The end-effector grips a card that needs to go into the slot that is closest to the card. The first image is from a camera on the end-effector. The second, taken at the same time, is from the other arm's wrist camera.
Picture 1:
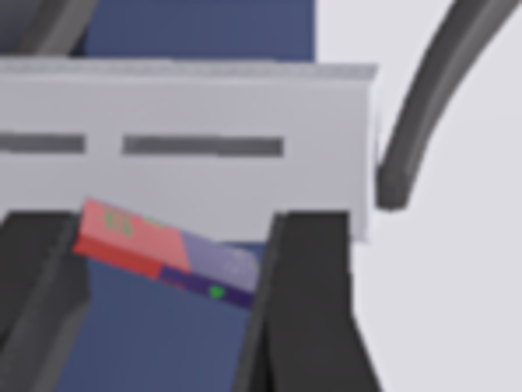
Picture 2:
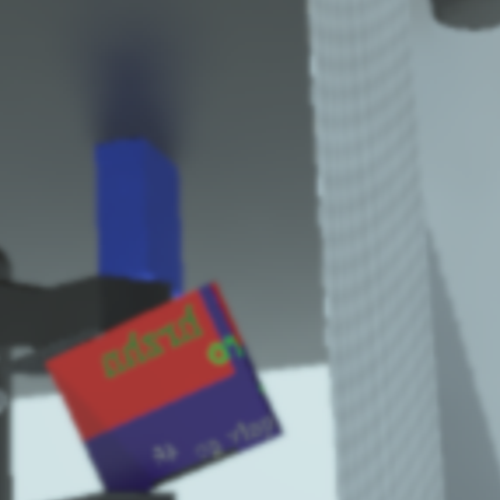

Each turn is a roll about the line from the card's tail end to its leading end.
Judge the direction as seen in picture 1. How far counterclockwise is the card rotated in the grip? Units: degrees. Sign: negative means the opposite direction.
-21
